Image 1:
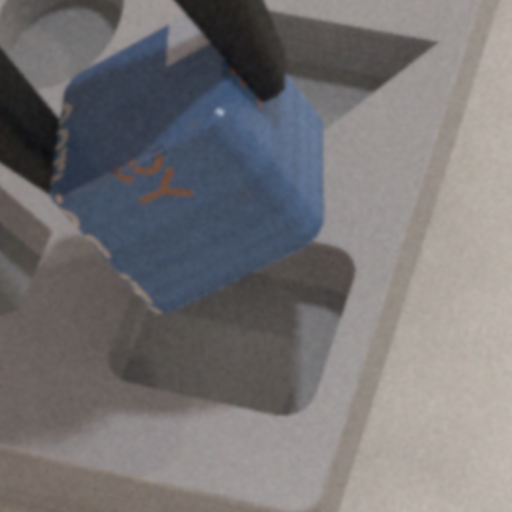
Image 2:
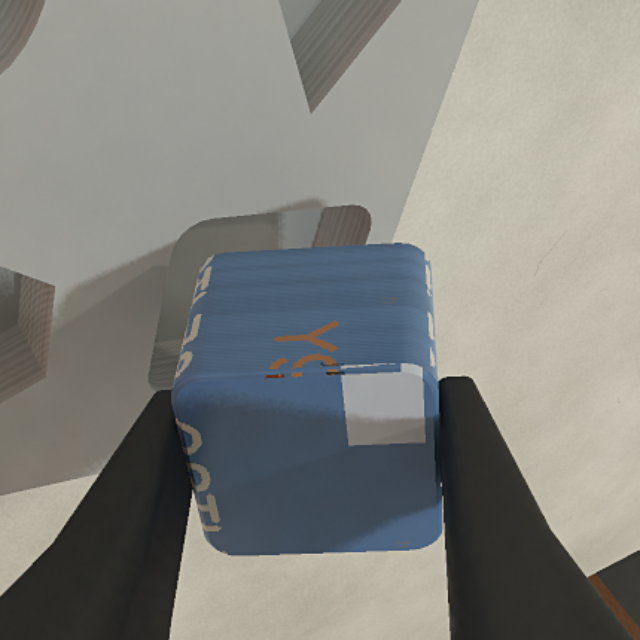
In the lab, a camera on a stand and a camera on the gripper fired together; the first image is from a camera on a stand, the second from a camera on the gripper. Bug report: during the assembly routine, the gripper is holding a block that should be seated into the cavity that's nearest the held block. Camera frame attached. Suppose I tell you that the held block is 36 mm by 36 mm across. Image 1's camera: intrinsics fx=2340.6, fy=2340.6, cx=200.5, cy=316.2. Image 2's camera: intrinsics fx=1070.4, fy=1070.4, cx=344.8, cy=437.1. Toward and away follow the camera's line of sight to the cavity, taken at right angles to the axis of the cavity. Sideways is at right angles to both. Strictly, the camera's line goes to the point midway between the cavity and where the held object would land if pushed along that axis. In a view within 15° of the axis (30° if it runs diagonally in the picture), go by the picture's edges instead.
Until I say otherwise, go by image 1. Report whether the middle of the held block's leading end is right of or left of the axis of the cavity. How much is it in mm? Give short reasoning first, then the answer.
Leading end at [239, 215], cavity at [232, 312]
Gap along the axis ≈ 19.1 mm
Pushed straight in, it lands at [244, 279]
Its miss has a component of 14.9 px right
Scale that way ≈ 5.48 px/mm
Offset = 14.9 / 5.48 = 2.7 mm
Answer: 2.7 mm right
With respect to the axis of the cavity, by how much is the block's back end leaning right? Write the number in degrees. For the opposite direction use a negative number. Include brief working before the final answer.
Leading end at [239, 215]
30 mm back along its center line: [142, 101]
If it were straight, that would be at [230, 104]
The difference has a component of 88.6 px left
At about 5.95 px/mm, that's 88.6 / 5.95 = 14.9 mm
Its back end leans asin(14.9 / 30) = 30° that way, so its leading end points right
Answer: -30
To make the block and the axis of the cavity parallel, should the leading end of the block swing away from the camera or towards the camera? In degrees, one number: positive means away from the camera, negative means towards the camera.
15
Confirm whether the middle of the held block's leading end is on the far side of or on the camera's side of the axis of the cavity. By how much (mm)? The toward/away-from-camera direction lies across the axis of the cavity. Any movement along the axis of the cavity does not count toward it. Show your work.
Image 1: leading end at [239, 215], cavity at [232, 312]
Image 2: leading end at [322, 340], cavity at [259, 302]
Let g be the gap along the axis, d the offset away from image 1's camera, and s the offset to the right in image 1
s ≈ 2.7 mm
In image 1 it looks 17.0 mm out along the axis: 0.58 g + 0.81 d = 17.0
In image 2 it looks 10.9 mm out along the axis: 0.77 g - 0.61 d + 0.2 s = 10.9
Solving: g = 19.2 mm, d = 7.2 mm
Answer: 7.2 mm to the far side
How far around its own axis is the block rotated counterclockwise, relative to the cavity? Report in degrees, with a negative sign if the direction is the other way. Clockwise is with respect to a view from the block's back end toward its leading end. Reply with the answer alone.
19
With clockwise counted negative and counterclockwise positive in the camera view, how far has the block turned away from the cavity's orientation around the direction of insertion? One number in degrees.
+19°
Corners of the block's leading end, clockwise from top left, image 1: [164, 194], [321, 115], [322, 238], [155, 319]
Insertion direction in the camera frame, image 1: [0.06, 0.58, 0.81]
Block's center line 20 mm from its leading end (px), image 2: [317, 420]
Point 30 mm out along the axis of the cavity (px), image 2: [343, 419]
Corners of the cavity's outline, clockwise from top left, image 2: [177, 222], [379, 201], [324, 365], [143, 399]
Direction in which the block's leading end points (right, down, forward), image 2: [0.03, -0.67, 0.74]
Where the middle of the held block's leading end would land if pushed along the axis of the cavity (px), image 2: [269, 267]
